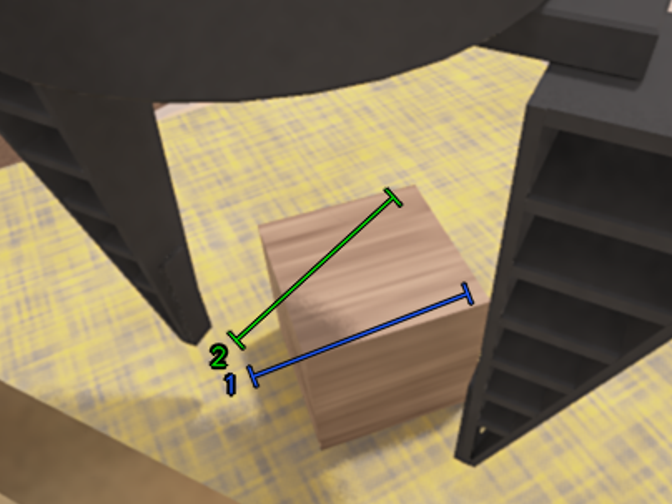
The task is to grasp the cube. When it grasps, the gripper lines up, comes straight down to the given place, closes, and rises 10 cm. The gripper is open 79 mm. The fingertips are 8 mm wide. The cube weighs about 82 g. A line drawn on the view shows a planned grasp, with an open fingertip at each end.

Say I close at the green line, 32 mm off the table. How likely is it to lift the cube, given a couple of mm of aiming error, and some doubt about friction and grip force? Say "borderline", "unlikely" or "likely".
unlikely
